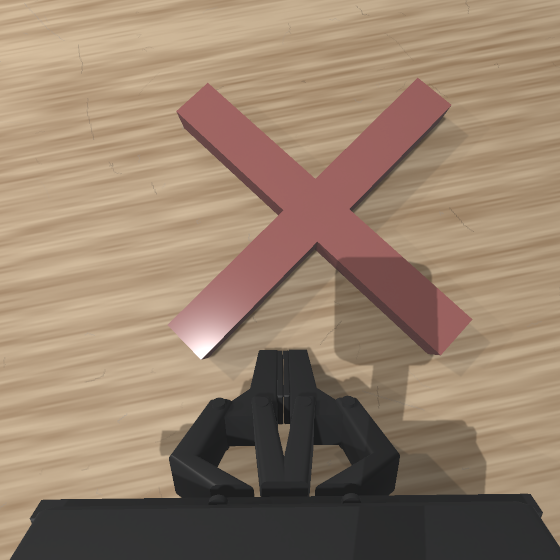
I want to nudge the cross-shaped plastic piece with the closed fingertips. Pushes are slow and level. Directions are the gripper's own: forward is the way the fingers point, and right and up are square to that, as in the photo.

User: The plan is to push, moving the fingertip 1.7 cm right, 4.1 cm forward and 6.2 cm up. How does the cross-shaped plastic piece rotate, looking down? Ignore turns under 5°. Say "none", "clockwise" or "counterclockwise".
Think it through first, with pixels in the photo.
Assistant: The push goes from (283, 362) to (316, 203).
In the photo, it goes mostly up.
The center of mass is at (315, 214).
The push's line passes through the center of mass.
Pushing up, through the center of mass, slides it with almost no turn.
Answer: none

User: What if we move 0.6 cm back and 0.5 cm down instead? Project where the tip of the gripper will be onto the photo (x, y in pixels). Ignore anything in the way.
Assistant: (283, 381)
